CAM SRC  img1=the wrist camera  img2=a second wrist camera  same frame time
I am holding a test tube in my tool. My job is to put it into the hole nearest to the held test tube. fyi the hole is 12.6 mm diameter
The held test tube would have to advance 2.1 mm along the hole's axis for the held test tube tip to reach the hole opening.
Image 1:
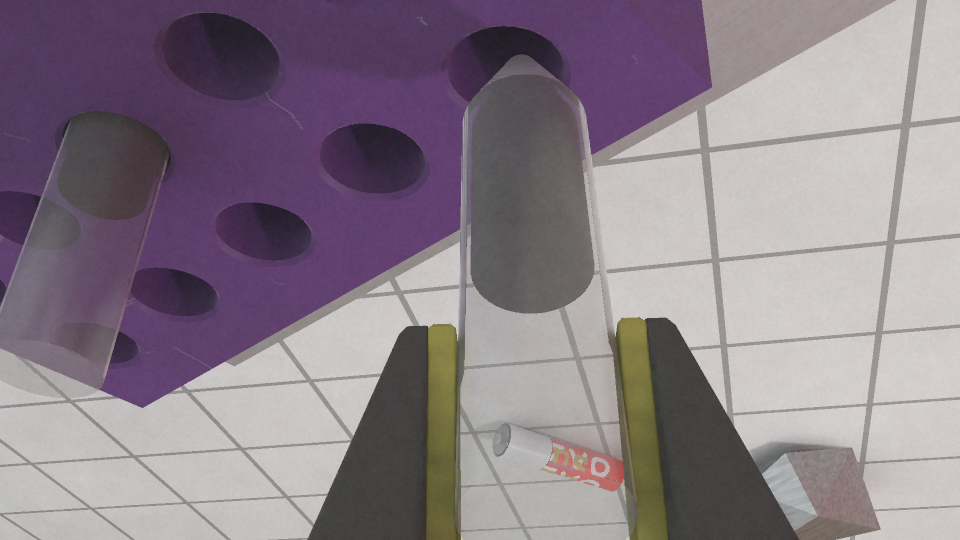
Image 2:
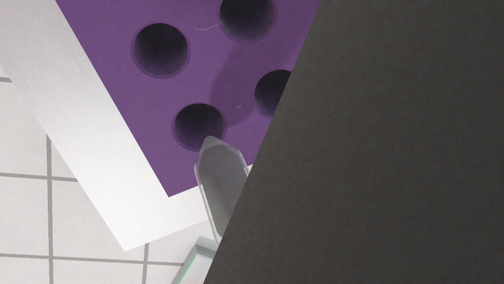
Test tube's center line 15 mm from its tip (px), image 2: (223, 176)
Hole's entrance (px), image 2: (199, 127)

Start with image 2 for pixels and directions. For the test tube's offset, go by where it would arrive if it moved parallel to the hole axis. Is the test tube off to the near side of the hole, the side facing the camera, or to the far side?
far

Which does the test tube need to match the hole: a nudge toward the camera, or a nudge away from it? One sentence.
It needs a nudge toward the camera.
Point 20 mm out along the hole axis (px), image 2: (200, 167)

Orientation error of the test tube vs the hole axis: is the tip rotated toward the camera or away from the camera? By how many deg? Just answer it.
7° toward

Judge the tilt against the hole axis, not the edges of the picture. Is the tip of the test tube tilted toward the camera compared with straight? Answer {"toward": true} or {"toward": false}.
{"toward": true}
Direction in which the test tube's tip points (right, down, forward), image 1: [0.00, -0.68, 0.73]
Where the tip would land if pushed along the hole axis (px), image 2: (209, 136)
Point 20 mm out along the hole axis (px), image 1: (499, 222)
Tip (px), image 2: (210, 140)
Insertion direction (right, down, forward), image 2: [-0.10, -0.46, 0.88]
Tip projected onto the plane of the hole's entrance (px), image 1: (521, 52)
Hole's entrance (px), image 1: (505, 75)
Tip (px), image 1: (521, 67)
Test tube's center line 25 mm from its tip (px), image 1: (529, 224)

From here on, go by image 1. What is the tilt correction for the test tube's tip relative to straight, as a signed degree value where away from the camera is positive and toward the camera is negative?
-11°

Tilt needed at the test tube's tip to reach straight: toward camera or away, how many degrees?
Toward, 11°
